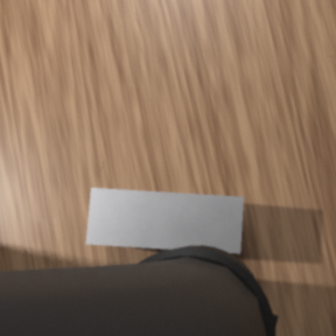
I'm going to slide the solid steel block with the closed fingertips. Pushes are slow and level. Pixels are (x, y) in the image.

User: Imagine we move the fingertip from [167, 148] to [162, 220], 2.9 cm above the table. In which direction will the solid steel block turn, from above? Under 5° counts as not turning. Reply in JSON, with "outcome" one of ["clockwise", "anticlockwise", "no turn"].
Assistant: {"outcome": "anticlockwise"}
